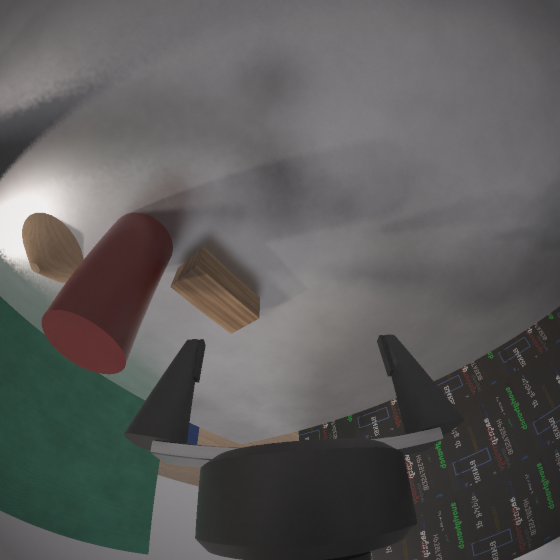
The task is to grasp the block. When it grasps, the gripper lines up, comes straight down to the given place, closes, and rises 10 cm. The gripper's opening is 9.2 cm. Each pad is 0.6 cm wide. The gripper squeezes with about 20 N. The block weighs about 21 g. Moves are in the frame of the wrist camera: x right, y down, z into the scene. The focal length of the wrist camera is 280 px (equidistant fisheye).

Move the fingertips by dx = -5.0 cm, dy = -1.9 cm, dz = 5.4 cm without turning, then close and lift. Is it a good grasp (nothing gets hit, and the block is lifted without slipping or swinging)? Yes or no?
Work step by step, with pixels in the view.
Open fingertips: [159, 297] and [283, 296]
Their height above the table: 1.2 cm
Way in: clear.
The fingers overlap it by 1.0 cm from their tips.
Width at the pads: 3.8 cm
Once gripped, the pads press on it about 25° from head-on.
Weight: about 21 g
Center of mass: [217, 293], 0.4 cm horizontally from the middle of where it's gripped
The pads can hold that.
Answer: Yes

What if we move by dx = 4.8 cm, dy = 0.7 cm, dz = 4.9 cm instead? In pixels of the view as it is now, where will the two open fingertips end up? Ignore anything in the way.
[292, 337] and [413, 331]

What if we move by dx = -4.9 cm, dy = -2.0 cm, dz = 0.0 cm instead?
[123, 301] and [288, 301]
